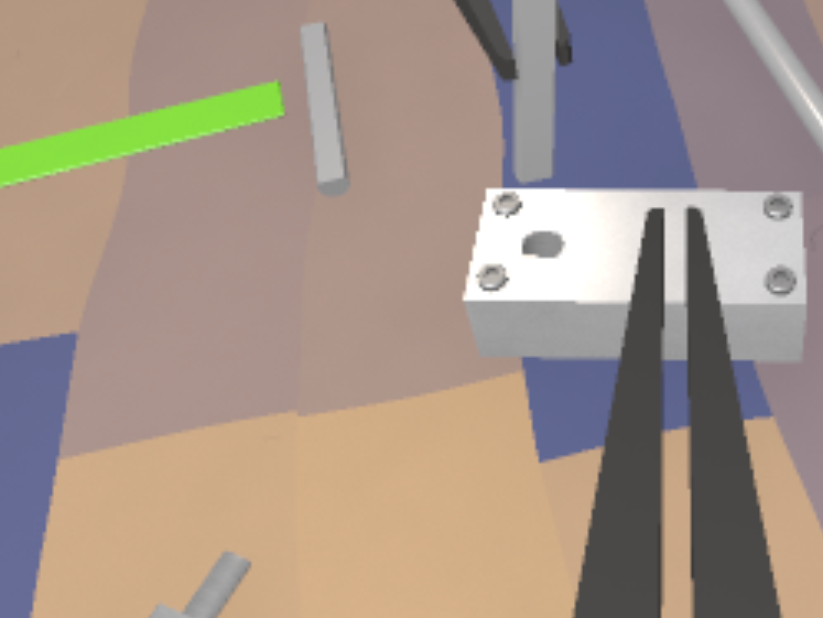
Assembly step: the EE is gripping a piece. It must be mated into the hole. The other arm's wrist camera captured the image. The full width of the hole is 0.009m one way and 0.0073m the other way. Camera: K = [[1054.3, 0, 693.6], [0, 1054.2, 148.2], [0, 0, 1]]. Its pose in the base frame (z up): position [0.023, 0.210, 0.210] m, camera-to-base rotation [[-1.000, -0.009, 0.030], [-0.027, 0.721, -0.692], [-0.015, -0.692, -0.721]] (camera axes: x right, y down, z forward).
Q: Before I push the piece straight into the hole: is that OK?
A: Not yet. Swing the piece's rear end 7.6° left, pivoting on its tip. Roll it 24.2° clockwise, as seen from its rear end. Move the piece 1.1 mm left and 1.3 mm closer to the camera. Then slide it straight in.
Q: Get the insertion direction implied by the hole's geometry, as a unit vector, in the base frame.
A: [0.00, 0.00, -1.00]
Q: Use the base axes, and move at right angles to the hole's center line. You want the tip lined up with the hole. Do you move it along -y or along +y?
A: +y
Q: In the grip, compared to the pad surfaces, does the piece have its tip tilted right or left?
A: Left
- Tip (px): (533, 173)
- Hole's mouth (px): (542, 245)
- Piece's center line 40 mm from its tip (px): (534, 16)
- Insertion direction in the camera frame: [0.02, 0.69, 0.72]
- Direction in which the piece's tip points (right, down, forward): [-0.11, 0.73, 0.68]
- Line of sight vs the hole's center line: 39.5°
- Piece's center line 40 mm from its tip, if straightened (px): (506, 23)
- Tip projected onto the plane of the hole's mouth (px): (546, 240)
